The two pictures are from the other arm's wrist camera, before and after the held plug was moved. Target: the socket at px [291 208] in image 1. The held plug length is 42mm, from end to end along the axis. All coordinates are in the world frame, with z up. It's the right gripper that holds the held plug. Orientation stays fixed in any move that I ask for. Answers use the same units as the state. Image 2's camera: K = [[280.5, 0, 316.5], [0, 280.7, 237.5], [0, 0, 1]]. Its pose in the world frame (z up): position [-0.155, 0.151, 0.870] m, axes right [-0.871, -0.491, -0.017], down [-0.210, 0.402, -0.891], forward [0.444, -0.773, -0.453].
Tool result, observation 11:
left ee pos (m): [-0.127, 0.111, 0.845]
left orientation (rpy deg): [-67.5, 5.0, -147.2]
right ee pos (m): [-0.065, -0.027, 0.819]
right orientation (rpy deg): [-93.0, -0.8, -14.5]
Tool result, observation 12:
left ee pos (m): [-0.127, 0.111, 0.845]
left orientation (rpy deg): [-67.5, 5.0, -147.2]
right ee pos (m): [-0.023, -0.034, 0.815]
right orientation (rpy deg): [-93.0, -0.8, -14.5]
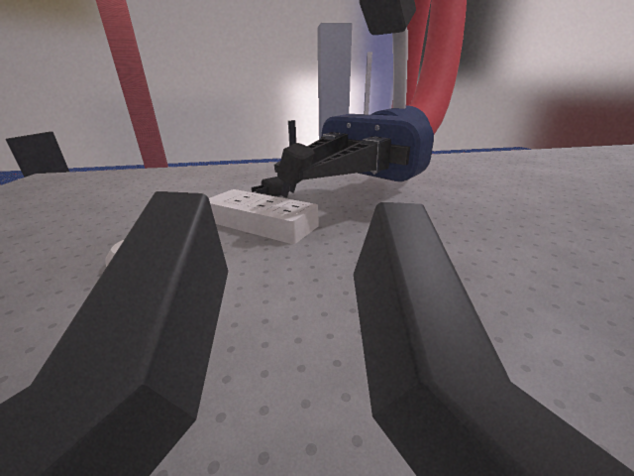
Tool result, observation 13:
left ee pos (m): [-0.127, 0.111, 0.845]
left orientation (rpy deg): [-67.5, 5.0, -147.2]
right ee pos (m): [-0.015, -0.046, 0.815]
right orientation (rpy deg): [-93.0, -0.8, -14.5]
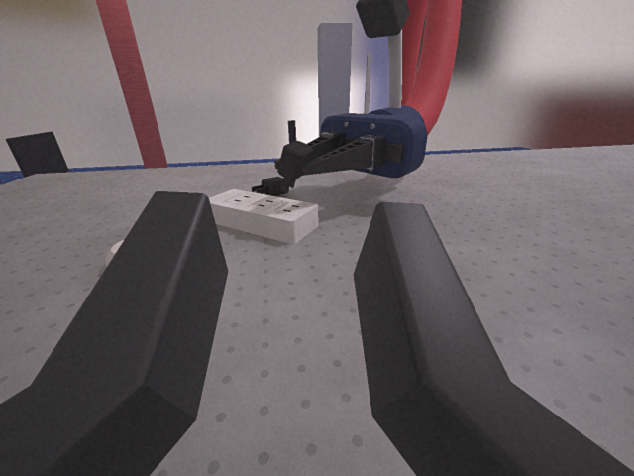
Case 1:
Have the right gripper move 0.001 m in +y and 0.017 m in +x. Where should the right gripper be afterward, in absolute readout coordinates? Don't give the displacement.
[0.002, -0.045, 0.815]
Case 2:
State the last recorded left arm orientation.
[-67.5, 5.0, -147.2]
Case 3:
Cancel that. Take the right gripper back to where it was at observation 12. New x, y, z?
[-0.023, -0.034, 0.815]
